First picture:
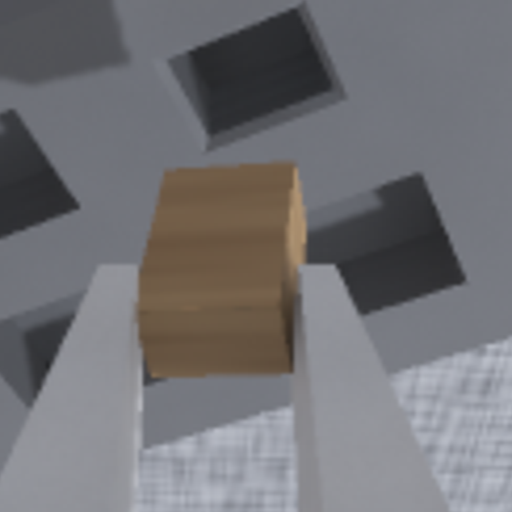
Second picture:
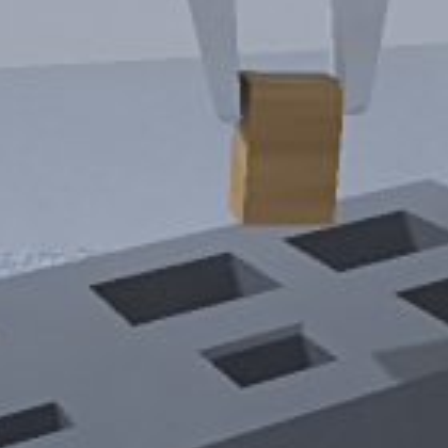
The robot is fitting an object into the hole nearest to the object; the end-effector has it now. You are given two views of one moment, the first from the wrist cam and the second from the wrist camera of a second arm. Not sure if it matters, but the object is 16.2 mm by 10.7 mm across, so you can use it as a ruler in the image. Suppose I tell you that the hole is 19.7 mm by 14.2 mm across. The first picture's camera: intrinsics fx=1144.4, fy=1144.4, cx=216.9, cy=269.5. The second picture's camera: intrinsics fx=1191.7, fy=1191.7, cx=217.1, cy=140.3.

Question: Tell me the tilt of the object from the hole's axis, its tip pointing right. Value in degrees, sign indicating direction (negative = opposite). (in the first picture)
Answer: 7
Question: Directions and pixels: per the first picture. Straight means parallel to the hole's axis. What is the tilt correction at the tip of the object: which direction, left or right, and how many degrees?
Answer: Left, 7°
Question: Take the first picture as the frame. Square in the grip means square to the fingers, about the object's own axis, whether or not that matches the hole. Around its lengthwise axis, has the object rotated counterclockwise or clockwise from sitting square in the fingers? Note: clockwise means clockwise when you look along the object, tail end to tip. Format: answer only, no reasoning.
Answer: counterclockwise
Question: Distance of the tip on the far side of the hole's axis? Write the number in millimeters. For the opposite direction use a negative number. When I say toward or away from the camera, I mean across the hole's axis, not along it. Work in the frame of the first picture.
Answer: 2
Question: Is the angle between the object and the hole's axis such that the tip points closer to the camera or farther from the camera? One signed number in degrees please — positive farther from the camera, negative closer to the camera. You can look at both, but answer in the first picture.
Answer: -2
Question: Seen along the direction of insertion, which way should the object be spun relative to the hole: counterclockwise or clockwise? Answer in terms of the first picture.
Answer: It should be spun counterclockwise.
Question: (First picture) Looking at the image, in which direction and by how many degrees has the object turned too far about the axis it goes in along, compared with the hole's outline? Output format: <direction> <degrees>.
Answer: clockwise 15
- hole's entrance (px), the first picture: [251, 80]
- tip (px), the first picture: [236, 199]
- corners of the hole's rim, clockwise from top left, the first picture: [165, 65], [297, 11], [335, 94], [208, 142]
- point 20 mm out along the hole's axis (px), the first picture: [254, 163]
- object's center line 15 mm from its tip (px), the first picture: [222, 282]
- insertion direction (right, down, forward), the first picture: [0.00, -0.65, 0.76]
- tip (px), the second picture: [280, 216]
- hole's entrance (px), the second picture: [274, 353]
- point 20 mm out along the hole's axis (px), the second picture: [268, 248]
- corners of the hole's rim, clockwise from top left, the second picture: [207, 352], [301, 326], [342, 354], [244, 383]
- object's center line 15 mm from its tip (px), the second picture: [286, 132]
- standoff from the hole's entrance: 25 mm
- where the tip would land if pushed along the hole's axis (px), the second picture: [286, 348]
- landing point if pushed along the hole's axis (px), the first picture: [234, 90]
